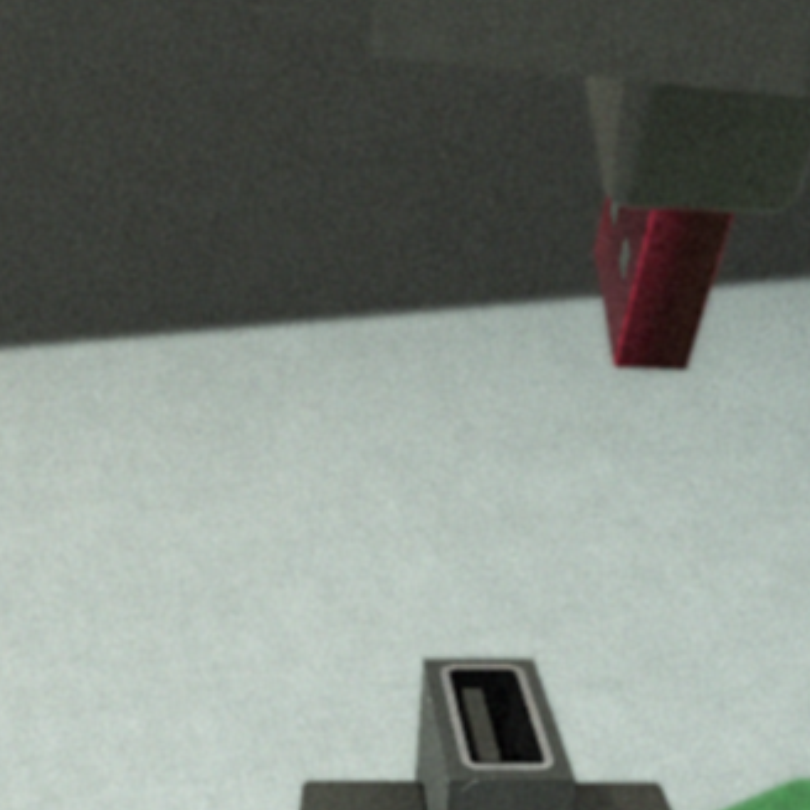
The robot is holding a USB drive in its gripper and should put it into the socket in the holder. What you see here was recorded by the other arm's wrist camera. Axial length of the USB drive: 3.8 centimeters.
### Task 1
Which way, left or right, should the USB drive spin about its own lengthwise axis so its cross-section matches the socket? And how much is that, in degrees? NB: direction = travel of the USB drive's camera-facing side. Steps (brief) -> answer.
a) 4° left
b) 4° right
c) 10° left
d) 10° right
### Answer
Across its leading end, its midline runs from (602, 308) to (674, 311)
Matched to the socket, that would run from (602, 309) to (674, 309)
So it's rolled about 4° left
Answer: b

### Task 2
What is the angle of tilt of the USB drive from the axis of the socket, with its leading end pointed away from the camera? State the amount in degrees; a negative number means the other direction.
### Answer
20

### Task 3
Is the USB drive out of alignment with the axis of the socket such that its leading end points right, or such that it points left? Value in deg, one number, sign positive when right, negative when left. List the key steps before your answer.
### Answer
Leading end at (638, 309)
10 mm back along its center line: (674, 169)
If it were straight, that would be at (659, 145)
The difference has a component of 14.9 px right
At about 17.72 px/mm, that's 14.9 / 17.72 = 0.8 mm
Its tail end leans asin(0.8 / 10) = 5° that way, so its leading end points left
Answer: -5

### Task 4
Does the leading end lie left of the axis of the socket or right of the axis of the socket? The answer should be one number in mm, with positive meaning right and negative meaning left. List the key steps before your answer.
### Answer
Leading end at (638, 309), socket at (494, 714)
Gap along the axis ≈ 30.0 mm
Pushed straight in, it lands at (585, 714)
Its miss has a component of 90.8 px right
Scale that way ≈ 14.15 px/mm
Offset = 90.8 / 14.15 = 6.4 mm
Answer: 6.4

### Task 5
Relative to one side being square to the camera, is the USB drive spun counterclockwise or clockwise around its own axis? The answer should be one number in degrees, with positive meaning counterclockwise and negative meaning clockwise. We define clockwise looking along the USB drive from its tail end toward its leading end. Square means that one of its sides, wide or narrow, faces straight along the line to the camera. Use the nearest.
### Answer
15

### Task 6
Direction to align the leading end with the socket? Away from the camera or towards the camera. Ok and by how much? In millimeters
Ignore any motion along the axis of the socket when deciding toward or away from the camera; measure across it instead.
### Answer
Towards, 1.6 mm

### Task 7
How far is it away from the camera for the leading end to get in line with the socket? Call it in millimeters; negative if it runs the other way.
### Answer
-1.6

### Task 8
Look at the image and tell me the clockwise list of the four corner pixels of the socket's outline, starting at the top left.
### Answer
(447, 669), (515, 668), (546, 765), (470, 765)

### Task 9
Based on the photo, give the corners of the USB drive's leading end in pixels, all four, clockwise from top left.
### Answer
(593, 250), (662, 253), (688, 374), (612, 371)

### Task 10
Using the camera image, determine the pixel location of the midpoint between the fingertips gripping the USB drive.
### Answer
(709, 28)

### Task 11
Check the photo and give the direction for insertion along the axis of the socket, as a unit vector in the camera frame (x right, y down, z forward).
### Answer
[0.00, 0.88, 0.47]

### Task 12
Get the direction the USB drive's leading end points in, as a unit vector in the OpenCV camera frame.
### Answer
[0.00, 0.66, 0.75]

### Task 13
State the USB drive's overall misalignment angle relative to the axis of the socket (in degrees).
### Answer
21°
